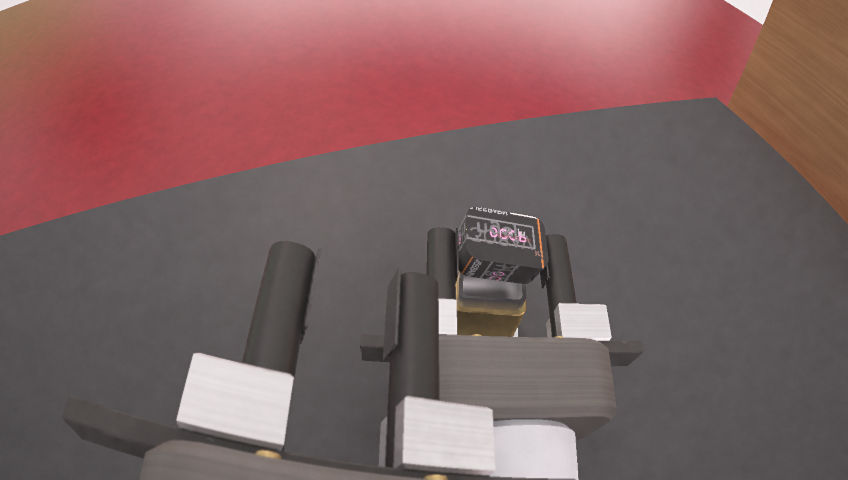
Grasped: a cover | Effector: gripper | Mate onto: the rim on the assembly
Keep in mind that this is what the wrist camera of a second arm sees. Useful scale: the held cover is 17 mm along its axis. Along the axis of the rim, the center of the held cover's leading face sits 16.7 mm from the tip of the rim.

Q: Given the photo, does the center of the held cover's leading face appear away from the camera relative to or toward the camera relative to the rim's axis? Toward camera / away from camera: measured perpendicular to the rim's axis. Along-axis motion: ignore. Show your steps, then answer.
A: Leading end at (495,254), rim at (492,280)
Gap along the axis ≈ 16.7 mm
Pushed straight on, it lands at (489,273)
Its miss has a component of 6.3 px away from the camera
Scale that way ≈ 1.54 px/mm
Offset = 6.3 / 1.54 = 4.1 mm
So: away
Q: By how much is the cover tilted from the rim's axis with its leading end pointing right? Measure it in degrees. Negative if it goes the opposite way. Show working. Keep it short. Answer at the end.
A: Leading end at (495,254)
10 mm back along its center line: (502,244)
If it were straight, that would be at (499,242)
The difference has a component of 3.8 px right
At about 2.04 px/mm, that's 3.8 / 2.04 = 1.9 mm
Its back end leans asin(1.9 / 10) = 11° that way, so its leading end points left
So: -11
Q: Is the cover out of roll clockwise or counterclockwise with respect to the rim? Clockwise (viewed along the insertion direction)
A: counterclockwise
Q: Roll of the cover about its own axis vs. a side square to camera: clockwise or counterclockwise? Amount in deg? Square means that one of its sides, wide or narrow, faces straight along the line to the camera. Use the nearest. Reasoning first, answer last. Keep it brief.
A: Across its leading end, its midline runs from (455,248) to (532,260)
Square to the camera, that would run from (462,230) to (528,278)
So it's rolled about 32° counterclockwise
So: counterclockwise, 32°
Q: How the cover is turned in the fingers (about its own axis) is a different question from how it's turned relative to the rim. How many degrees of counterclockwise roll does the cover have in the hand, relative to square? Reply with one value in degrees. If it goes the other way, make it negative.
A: 0
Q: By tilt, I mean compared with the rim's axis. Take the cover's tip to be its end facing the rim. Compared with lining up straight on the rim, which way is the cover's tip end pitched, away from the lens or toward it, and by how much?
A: Away from the lens, 3°
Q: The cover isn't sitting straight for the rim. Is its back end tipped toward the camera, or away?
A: Toward
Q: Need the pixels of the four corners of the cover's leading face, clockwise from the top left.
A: (455,223), (530,236), (534,285), (455,275)
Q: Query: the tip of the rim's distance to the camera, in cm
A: 25.7 cm
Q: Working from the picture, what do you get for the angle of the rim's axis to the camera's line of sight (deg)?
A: 35°
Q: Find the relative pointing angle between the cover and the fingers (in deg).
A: 87°
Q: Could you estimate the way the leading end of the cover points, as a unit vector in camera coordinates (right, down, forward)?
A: [-0.22, 0.52, 0.83]
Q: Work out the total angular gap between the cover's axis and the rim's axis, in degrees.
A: 11°
